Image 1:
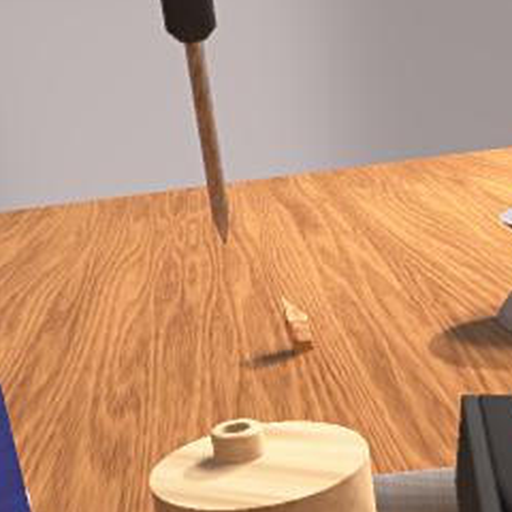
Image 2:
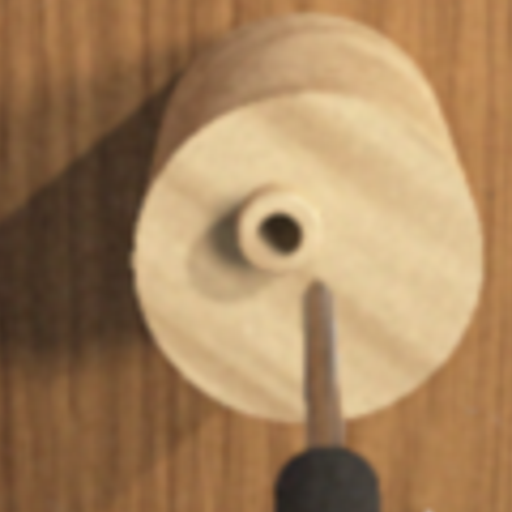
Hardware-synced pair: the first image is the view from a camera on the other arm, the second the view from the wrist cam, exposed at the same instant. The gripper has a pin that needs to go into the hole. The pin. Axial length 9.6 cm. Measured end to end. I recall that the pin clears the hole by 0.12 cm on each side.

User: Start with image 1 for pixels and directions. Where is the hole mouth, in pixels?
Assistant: (235, 427)
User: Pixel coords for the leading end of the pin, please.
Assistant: (225, 243)
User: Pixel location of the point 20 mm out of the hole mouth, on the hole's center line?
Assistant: (218, 325)
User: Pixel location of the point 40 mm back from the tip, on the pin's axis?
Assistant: (189, 13)
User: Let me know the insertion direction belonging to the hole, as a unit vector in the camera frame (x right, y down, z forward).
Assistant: [0.10, 0.94, 0.32]
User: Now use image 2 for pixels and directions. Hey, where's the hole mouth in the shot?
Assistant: (279, 235)
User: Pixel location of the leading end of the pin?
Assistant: (316, 277)
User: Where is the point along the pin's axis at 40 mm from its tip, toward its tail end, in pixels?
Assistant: (327, 505)
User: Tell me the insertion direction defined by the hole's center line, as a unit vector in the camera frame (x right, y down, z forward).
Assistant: [0.02, -0.04, 1.00]
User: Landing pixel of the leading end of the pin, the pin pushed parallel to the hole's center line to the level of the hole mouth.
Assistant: (310, 185)
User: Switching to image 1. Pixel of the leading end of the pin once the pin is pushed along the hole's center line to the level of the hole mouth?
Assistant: (252, 415)
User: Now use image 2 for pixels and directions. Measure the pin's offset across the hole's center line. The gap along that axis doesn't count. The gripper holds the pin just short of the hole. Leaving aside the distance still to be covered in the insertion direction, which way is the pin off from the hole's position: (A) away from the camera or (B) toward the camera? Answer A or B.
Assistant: B
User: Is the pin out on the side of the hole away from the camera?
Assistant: No
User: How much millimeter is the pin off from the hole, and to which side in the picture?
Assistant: 3.7 mm to the right
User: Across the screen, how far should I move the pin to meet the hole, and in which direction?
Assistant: 3.7 mm to the left
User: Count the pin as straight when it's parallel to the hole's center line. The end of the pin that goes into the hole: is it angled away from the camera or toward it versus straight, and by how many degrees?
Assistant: Toward the camera, 9°
